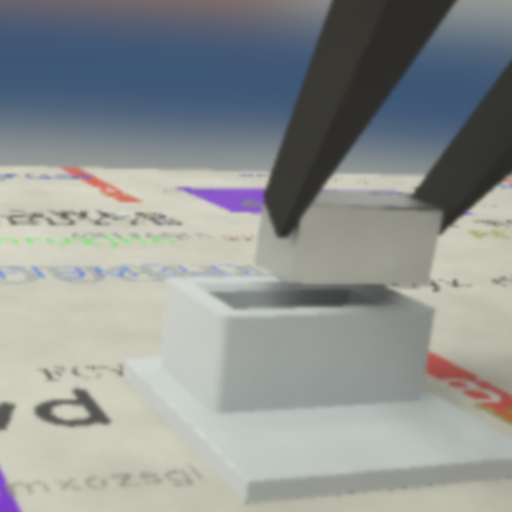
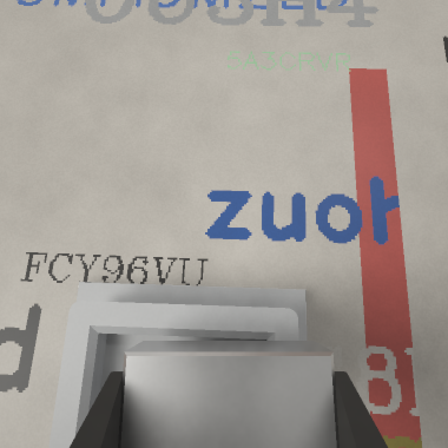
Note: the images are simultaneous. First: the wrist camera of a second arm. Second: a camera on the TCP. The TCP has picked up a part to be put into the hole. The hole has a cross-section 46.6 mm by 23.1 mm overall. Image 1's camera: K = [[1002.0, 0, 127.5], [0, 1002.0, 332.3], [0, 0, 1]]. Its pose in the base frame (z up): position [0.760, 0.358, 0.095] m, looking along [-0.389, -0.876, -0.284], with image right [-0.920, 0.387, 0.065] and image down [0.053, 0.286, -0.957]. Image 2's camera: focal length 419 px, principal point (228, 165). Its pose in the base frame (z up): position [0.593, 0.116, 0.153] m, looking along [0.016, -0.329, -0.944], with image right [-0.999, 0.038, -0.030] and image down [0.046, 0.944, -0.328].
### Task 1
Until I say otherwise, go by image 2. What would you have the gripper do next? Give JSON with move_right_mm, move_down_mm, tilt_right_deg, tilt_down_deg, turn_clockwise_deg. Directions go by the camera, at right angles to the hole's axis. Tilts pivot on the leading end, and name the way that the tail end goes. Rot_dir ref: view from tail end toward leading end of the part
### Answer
{"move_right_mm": -13.4, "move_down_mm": 0.9, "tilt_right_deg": -2, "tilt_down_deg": -2, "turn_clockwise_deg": 2}

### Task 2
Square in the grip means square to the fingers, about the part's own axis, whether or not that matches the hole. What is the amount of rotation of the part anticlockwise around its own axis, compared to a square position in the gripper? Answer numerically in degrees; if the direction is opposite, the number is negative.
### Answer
0

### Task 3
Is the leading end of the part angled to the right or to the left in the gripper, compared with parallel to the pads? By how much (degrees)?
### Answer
0°
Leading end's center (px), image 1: (340, 275)
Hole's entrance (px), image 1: (298, 293)
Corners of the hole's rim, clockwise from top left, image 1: (202, 284), (350, 282), (395, 303), (238, 307)
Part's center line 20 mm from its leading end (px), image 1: (353, 204)
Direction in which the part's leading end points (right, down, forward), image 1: [-0.11, 0.94, 0.31]
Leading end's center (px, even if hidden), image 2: (228, 383)
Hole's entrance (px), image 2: (177, 384)
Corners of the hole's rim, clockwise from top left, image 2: (95, 333), (267, 340), (267, 440), (83, 431)
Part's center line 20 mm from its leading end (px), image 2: (228, 404)
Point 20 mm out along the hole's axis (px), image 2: (164, 400)
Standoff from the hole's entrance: 4.5 mm
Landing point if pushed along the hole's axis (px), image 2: (229, 381)
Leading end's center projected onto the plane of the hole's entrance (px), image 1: (338, 291)
